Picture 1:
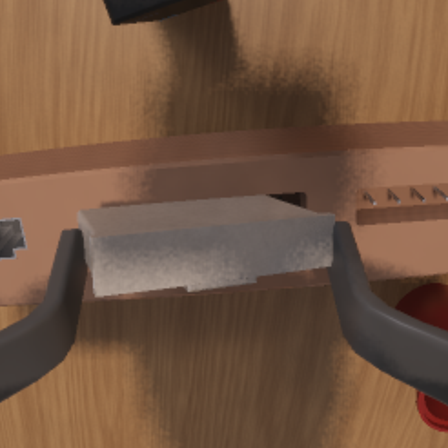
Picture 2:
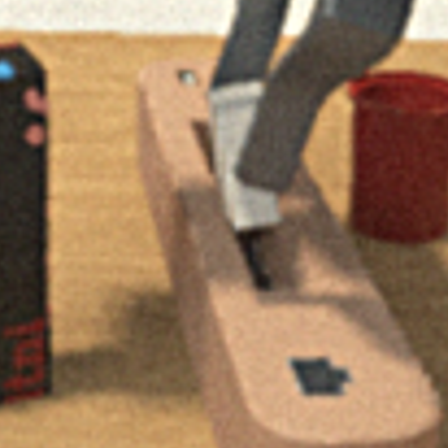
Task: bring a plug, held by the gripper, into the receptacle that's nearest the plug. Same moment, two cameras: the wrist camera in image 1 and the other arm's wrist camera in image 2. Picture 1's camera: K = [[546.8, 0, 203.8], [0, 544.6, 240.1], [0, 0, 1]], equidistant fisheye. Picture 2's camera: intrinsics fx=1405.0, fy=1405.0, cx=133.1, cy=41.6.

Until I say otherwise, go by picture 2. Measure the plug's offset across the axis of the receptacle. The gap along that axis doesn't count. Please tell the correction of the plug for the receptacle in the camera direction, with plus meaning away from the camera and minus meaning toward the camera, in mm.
+8.3 mm
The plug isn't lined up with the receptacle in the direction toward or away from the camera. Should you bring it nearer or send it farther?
Farther
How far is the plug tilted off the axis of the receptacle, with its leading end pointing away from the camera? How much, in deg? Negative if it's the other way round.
-19.1
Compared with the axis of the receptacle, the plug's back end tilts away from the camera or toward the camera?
Away
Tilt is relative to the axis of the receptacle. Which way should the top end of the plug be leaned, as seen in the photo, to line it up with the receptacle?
Right
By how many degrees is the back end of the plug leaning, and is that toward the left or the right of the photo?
11.9°, toward the left.
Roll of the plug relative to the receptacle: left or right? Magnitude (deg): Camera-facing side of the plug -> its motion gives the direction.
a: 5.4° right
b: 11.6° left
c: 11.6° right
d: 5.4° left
d
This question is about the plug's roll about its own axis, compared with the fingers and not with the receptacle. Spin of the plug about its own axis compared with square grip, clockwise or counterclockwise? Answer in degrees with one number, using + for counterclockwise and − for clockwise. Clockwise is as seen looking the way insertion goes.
-0.4
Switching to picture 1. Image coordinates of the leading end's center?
(176, 222)
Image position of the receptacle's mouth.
(216, 217)
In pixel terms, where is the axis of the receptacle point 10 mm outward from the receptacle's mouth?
(217, 235)
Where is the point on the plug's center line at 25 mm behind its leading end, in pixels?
(222, 252)
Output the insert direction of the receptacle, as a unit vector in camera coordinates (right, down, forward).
[0.01, -0.40, 0.92]
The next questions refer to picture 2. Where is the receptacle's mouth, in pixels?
(259, 243)
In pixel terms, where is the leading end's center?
(250, 215)
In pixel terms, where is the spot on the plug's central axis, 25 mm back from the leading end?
(229, 89)
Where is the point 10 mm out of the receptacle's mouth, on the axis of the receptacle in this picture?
(260, 198)
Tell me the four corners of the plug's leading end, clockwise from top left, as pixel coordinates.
(224, 210), (264, 203), (281, 221), (235, 229)
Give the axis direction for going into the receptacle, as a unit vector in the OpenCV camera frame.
[-0.01, 0.95, 0.31]
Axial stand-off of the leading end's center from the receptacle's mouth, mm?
10.0 mm
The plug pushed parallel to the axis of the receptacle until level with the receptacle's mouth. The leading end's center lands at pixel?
(249, 262)
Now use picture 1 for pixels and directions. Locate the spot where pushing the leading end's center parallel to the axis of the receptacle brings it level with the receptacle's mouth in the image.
(179, 205)
